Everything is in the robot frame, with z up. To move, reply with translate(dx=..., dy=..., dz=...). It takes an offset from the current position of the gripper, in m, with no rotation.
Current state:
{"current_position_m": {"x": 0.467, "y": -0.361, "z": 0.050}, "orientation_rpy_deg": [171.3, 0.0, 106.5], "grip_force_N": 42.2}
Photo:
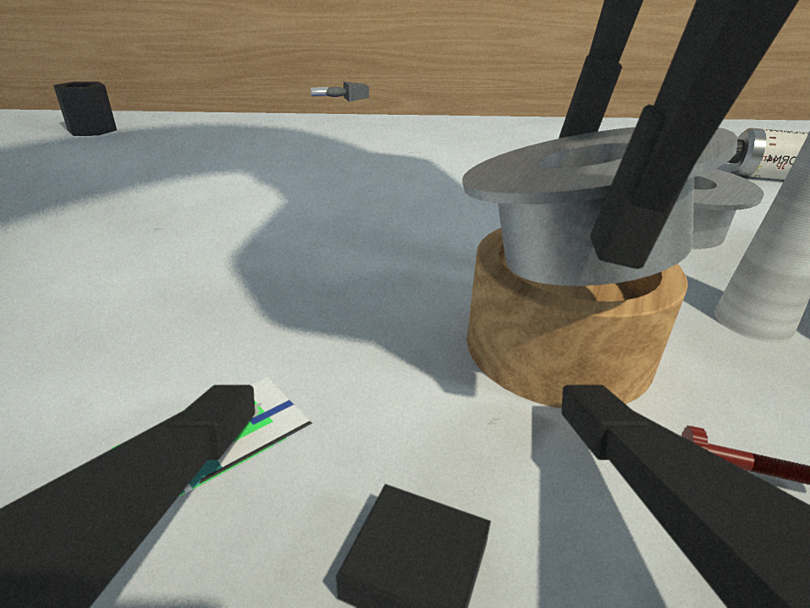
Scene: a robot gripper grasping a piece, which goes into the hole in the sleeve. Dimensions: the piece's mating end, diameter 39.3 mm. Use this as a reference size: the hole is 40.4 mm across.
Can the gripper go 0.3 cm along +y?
translate(dx=0.000, dy=0.003, dz=0.000)
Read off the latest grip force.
42.2 N
